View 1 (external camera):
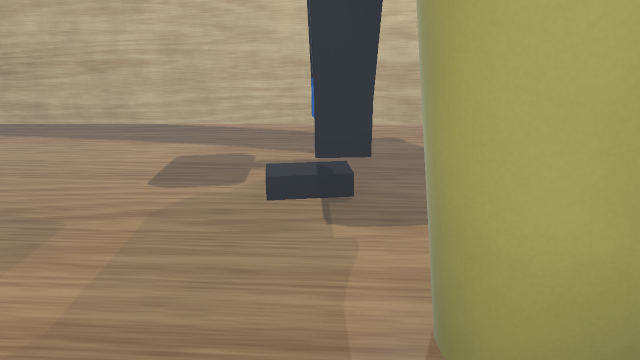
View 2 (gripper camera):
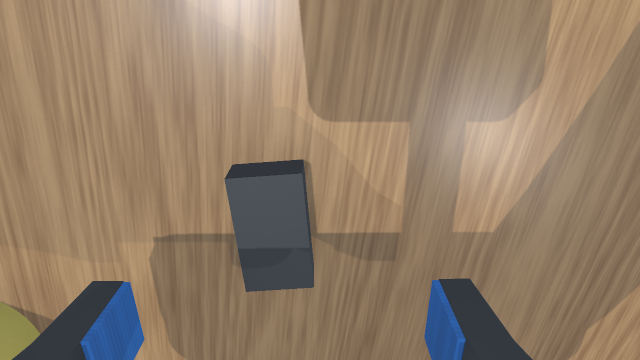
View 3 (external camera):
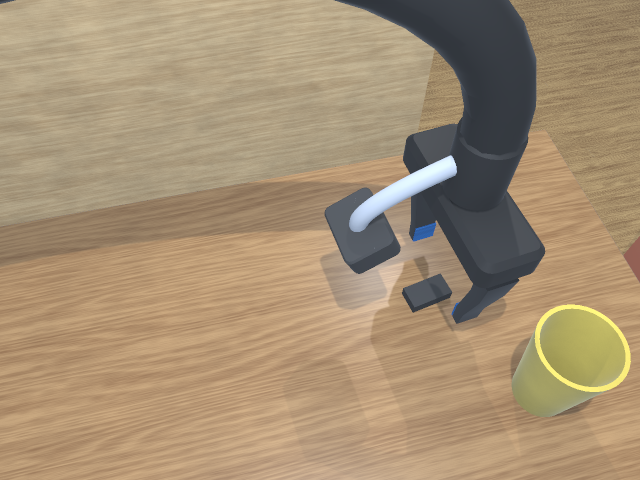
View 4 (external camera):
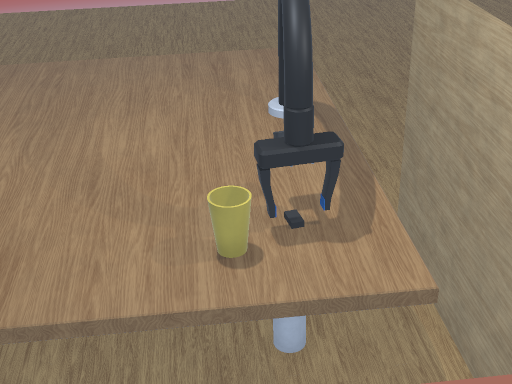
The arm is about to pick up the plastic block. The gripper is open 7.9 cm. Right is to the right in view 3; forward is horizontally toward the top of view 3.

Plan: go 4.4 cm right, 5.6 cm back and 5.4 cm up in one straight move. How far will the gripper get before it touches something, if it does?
About 4.6 cm
